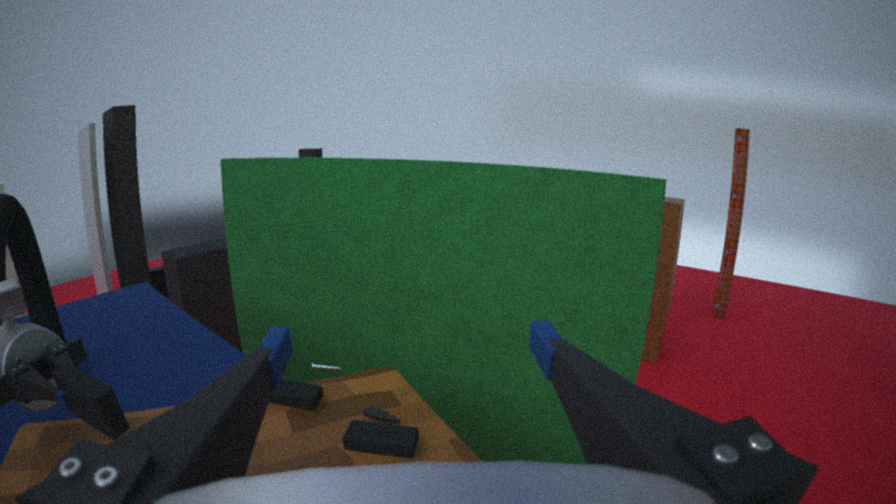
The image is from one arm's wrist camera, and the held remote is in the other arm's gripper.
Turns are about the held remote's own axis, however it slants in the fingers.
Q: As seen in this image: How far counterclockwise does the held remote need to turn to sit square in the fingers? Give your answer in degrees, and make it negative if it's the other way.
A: -4
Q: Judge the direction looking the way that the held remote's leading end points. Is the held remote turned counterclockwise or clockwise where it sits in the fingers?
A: Clockwise
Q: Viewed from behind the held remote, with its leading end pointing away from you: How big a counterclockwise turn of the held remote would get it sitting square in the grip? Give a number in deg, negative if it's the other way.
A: 4
